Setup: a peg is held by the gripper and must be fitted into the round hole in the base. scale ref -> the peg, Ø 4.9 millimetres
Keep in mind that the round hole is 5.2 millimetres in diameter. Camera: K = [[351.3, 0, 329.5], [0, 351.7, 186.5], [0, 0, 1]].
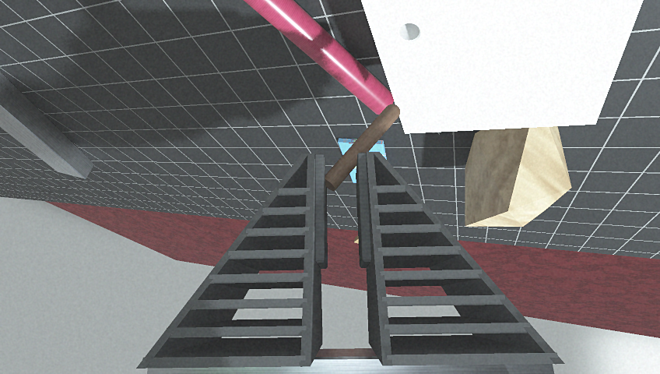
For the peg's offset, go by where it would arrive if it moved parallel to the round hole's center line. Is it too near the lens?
No

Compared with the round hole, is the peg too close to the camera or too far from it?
Too far

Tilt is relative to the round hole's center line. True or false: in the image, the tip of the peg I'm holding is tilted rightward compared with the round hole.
True

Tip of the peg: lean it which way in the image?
Left

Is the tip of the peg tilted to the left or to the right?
The tip is tilted to the right.
